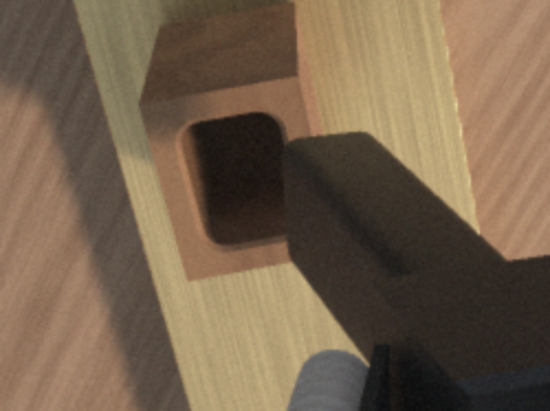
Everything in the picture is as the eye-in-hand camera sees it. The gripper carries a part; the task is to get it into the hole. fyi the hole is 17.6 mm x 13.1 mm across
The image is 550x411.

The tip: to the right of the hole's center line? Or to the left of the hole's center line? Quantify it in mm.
11.4 mm right

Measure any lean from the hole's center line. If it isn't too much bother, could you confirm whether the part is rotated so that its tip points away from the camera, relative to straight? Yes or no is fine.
Yes

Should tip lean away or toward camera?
toward

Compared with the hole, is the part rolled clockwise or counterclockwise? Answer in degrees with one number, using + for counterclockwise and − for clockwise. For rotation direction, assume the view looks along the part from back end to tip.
-9

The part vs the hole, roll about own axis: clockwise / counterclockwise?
Clockwise

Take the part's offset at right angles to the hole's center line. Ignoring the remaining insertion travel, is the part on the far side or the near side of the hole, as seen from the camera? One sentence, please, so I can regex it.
It is on the near side.

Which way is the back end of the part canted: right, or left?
It's canted right.

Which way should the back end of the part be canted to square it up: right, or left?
It should be canted left.
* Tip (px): (333,200)
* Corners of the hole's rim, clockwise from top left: (175,127), (275,109), (304,233), (208,251)
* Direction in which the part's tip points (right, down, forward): [-0.39, -0.41, 0.82]
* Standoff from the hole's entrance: 20.3 mm
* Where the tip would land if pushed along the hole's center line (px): (328,147)
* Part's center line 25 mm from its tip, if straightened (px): (340,281)
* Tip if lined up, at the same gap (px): (238,237)
